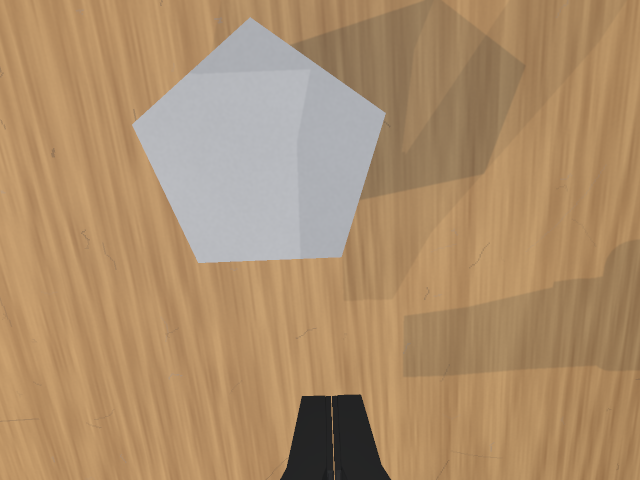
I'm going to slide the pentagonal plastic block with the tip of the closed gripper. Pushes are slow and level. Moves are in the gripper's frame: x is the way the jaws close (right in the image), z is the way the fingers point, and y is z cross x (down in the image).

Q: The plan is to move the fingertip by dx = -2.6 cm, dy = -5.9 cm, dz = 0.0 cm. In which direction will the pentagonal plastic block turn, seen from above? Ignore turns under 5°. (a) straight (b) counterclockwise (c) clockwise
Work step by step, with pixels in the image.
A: The push goes from (332, 431) to (196, 192).
In the image, it goes mostly up.
The center of mass is at (274, 148). Projected to the push's height, it's at (268, 153).
The push's line passes left of the center of mass.
Pushing up, left of the center of mass, turns it clockwise.
Answer: c

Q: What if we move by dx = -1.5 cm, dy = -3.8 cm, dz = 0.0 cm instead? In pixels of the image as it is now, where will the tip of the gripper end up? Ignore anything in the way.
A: (257, 286)

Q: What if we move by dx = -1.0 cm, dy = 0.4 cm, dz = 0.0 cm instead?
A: (291, 445)

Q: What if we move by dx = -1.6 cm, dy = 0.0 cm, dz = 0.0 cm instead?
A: (267, 433)
